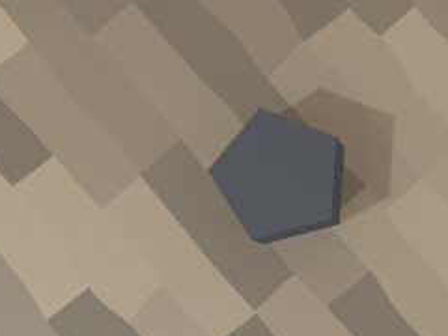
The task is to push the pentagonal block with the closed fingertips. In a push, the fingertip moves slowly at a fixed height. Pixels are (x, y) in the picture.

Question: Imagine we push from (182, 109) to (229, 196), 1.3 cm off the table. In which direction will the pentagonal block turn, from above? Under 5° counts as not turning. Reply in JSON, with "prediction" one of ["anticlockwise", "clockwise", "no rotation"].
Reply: {"prediction": "anticlockwise"}
